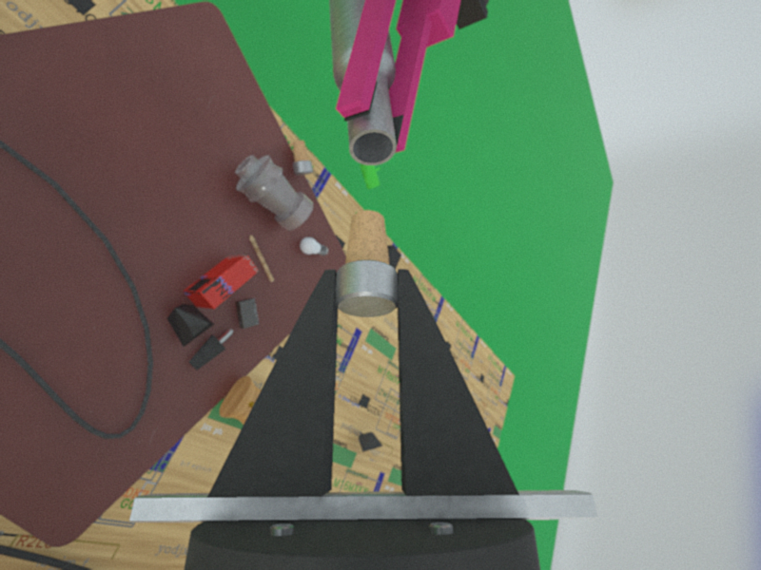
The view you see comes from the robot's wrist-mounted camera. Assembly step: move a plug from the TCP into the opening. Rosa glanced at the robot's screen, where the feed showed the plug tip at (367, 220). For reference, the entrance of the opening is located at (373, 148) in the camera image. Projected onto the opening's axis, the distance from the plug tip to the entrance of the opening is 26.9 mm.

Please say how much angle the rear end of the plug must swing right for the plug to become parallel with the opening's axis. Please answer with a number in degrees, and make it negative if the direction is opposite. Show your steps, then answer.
Leading end at (367, 220)
30 mm back along its center line: (367, 294)
If it were straight, that would be at (374, 293)
The difference has a component of 7.6 px left
At about 2.97 px/mm, that's 7.6 / 2.97 = 2.6 mm
Its rear end leans asin(2.6 / 30) = 5° that way, so its leading end points right
Final answer: 5
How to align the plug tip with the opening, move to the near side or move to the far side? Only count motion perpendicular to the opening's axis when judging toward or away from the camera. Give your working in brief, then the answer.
Leading end at (367, 220), opening at (373, 148)
Gap along the axis ≈ 26.9 mm
Pushed straight in, it lands at (362, 165)
Its miss has a component of 16.0 px to the far side
Scale that way ≈ 1.89 px/mm
Offset = 16.0 / 1.89 = 8.5 mm
Final answer: Near side
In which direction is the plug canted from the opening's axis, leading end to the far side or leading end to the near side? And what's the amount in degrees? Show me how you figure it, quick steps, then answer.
Leading end at (367, 220)
30 mm back along its center line: (367, 294)
If it were straight, that would be at (374, 293)
The difference has a component of 0.1 px to the far side
At about 1.22 px/mm, that's 0.1 / 1.22 = 0.1 mm
Its rear end leans asin(0.1 / 30) = 0° that way
Final answer: 0 deg
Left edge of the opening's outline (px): (353, 150)
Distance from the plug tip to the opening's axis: 9.7 mm
